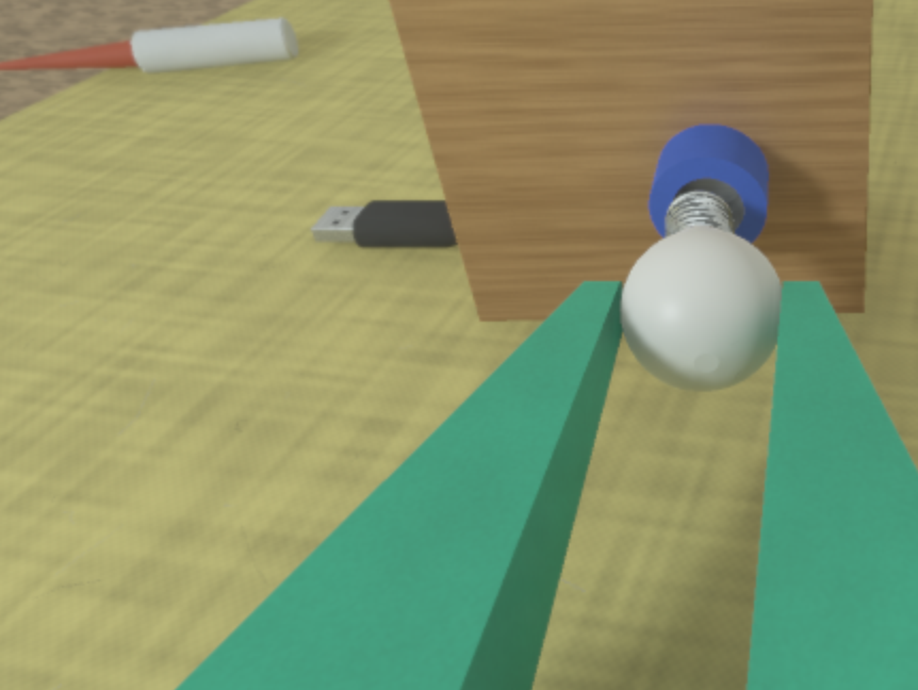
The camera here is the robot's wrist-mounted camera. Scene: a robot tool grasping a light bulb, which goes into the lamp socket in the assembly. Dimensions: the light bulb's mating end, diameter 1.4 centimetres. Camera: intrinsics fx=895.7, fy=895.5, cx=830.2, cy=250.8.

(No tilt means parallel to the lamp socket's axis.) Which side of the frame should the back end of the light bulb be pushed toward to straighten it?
Left
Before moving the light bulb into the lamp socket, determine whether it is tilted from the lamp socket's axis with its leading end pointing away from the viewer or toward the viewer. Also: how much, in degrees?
Away, 1°
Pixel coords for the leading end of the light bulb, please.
(699, 217)
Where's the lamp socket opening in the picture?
(708, 209)
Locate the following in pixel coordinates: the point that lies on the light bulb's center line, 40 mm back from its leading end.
(705, 341)
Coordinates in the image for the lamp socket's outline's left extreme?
(672, 203)
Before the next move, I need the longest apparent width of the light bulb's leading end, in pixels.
65 px
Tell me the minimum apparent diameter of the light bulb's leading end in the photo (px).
55 px
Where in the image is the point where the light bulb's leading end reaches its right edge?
(731, 221)
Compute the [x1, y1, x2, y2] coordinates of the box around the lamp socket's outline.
[672, 178, 744, 238]
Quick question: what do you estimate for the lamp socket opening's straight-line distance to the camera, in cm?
19.0 cm
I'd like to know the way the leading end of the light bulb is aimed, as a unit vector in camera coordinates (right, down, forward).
[-0.15, -0.56, 0.82]
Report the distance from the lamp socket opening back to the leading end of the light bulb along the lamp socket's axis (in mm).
3 mm
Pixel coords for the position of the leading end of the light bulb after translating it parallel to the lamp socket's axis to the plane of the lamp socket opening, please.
(700, 209)
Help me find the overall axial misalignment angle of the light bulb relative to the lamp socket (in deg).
6°
